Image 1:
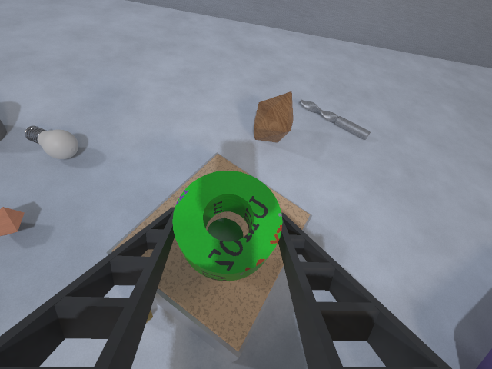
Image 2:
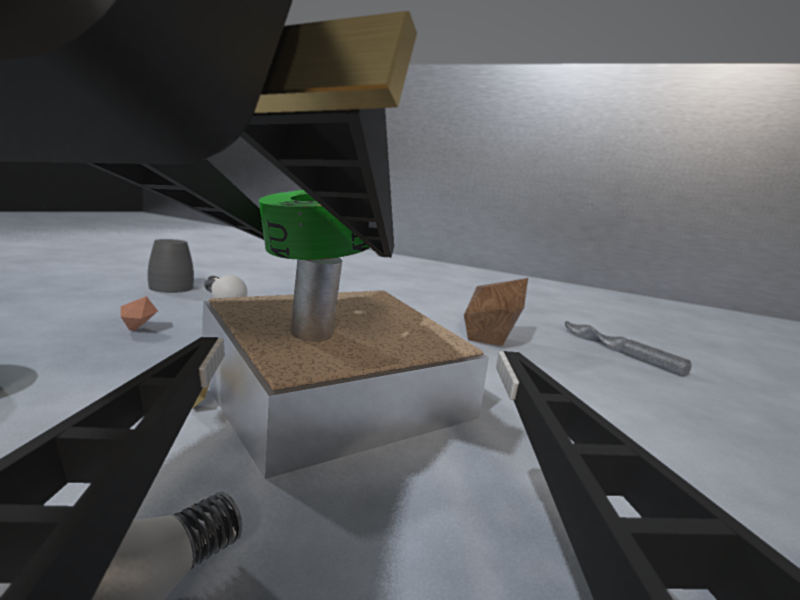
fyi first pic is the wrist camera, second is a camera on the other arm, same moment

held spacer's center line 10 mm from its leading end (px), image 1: (227,224)
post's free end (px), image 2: (320,257)

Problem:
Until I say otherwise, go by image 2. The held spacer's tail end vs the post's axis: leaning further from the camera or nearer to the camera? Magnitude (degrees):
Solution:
2 degrees nearer
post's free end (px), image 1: (225,235)
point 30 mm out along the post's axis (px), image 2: (328,184)
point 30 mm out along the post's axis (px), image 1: (238,204)
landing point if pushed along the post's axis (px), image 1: (225,236)
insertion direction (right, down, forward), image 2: [-0.16, 0.94, 0.30]

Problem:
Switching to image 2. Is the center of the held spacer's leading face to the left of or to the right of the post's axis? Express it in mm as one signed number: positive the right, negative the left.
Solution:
-0.4

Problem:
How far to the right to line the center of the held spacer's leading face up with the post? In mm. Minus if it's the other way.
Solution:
0.4
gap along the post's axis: 5.6 mm

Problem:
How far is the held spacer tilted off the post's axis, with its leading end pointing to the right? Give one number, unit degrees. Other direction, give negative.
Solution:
11

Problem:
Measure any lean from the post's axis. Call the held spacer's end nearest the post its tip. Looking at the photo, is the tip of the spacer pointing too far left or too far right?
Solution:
It's pointing too far right.
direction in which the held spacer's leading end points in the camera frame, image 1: [-0.09, 0.48, 0.87]
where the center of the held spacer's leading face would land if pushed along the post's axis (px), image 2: (319,258)
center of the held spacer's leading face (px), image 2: (320,244)
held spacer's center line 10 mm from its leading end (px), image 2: (318,220)
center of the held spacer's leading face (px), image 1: (227,231)

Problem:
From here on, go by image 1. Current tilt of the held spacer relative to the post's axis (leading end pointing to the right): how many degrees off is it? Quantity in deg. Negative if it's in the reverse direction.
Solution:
6

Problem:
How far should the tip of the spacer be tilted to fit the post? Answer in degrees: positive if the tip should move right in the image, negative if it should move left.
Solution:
-6°
